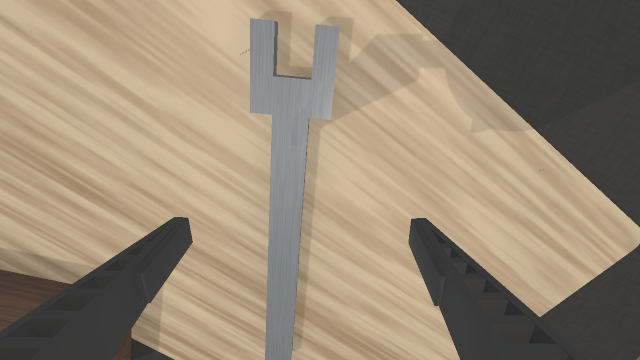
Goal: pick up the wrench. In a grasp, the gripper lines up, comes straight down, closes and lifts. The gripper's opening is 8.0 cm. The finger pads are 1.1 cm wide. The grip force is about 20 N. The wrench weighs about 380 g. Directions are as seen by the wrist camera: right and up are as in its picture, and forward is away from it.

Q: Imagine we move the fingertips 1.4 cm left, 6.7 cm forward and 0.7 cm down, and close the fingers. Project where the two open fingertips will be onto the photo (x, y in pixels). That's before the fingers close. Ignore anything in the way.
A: (214, 223) and (352, 224)

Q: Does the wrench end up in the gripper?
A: Yes

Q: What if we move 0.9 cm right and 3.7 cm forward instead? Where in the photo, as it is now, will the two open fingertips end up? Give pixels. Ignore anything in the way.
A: (240, 217) and (405, 217)

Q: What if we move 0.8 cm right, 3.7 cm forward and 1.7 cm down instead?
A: (237, 252) and (403, 253)

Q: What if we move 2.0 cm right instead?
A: (244, 229) and (463, 230)

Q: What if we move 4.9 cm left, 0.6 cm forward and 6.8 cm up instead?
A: (71, 52) and (277, 50)
